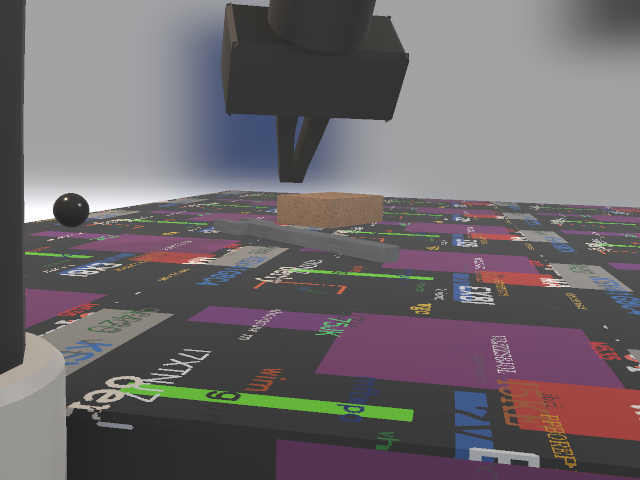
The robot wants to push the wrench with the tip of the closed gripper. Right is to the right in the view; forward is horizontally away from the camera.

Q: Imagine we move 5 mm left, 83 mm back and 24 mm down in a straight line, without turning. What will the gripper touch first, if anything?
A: Nothing
